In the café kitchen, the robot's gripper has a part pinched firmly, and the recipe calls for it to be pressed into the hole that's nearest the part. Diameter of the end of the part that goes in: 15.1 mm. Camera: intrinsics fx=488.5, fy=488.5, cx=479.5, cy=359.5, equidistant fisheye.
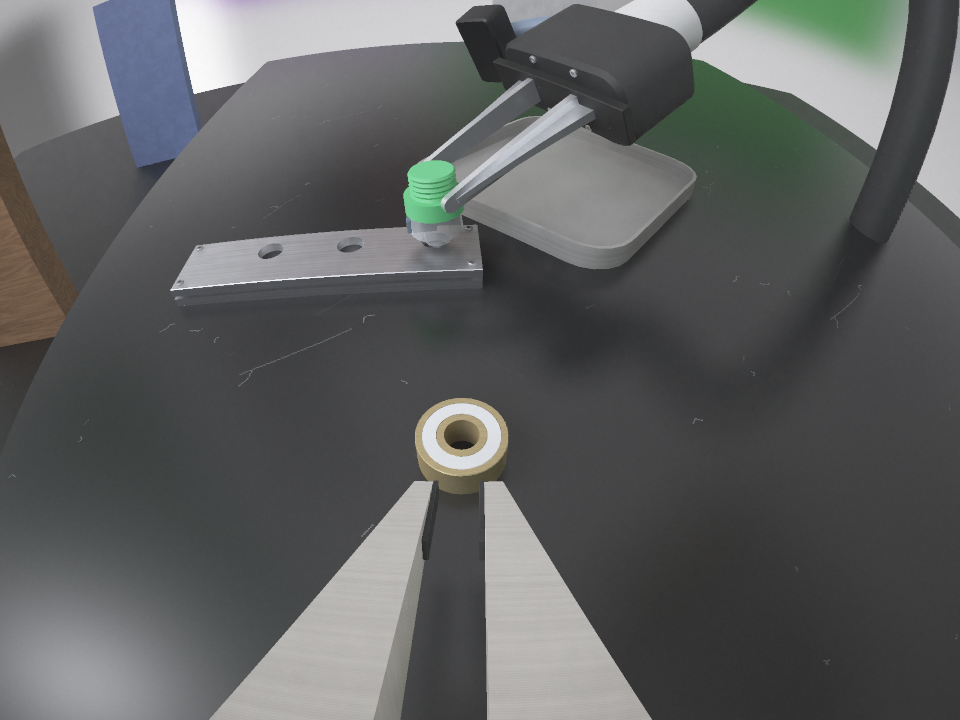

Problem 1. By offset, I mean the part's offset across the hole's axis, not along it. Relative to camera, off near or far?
Near
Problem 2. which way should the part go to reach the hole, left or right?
left
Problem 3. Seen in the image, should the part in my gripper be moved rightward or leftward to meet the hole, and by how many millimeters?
Leftward, 2 mm
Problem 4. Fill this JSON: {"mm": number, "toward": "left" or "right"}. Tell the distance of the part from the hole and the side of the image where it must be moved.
{"mm": 2, "toward": "left"}
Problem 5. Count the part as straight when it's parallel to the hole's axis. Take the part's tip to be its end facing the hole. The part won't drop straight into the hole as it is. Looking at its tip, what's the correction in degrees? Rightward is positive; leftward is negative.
-3°
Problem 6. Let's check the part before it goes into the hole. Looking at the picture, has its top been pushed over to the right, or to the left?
Left
